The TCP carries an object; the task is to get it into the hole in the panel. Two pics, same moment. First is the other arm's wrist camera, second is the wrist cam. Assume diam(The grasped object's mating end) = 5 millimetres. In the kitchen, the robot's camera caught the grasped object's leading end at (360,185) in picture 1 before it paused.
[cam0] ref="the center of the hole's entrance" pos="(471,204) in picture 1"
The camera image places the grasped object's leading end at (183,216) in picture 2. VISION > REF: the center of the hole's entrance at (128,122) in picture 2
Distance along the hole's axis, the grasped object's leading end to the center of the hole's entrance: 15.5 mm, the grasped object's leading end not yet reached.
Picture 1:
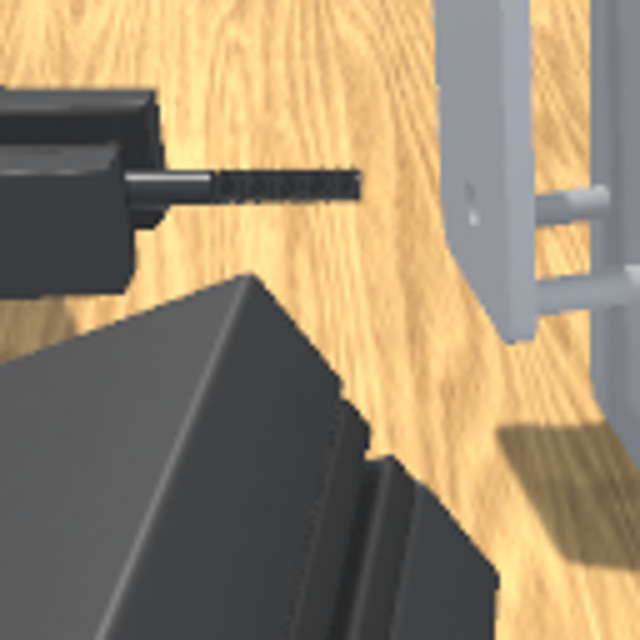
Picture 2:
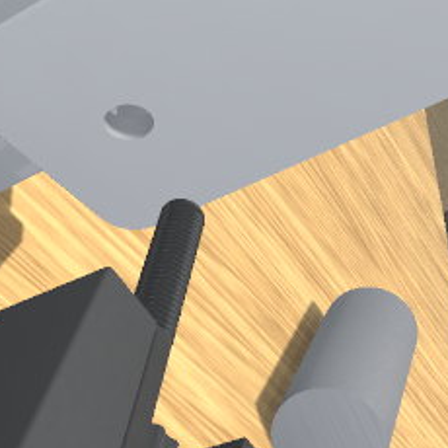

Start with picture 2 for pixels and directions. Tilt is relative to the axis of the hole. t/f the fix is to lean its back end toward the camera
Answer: false
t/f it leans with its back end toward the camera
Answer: true
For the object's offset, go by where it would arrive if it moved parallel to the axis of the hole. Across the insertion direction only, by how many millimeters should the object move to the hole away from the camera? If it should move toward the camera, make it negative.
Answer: +1.8 mm
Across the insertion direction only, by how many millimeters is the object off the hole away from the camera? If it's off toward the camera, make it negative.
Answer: -1.8 mm
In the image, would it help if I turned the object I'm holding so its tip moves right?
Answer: No
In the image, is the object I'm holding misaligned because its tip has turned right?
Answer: Yes
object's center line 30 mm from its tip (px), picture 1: (138,188)
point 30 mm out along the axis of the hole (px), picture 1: (253,234)
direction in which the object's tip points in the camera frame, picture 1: [0.99, -0.01, -0.10]
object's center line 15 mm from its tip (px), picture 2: (156,306)
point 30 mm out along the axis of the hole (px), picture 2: (128,339)
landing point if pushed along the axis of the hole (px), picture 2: (179,112)
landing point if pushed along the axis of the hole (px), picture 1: (474,169)
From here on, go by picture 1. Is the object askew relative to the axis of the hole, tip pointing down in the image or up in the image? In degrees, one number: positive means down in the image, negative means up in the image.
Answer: +6.8
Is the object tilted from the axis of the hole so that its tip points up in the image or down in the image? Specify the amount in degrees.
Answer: down, 6.8°
